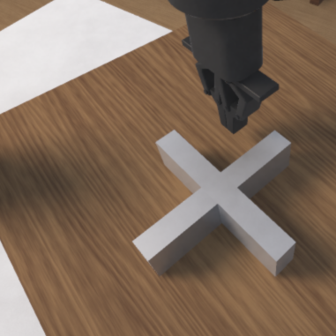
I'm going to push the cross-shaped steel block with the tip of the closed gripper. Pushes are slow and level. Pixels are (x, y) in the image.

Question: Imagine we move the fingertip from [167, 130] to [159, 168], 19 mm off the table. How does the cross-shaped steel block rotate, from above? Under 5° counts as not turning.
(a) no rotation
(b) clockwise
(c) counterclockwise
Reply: c
